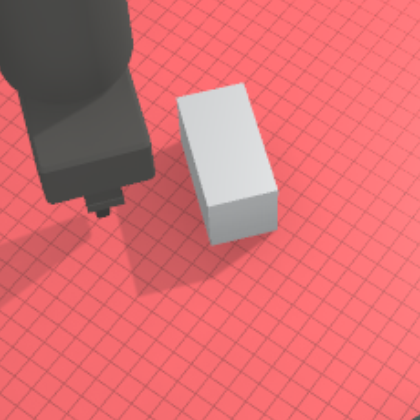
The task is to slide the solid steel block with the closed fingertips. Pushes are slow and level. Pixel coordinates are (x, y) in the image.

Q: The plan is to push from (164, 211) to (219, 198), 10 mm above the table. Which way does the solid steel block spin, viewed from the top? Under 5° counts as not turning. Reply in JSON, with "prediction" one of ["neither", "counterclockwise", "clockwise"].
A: {"prediction": "counterclockwise"}

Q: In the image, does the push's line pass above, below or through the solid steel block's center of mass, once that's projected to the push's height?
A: Below it

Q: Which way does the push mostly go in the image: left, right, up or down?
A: right
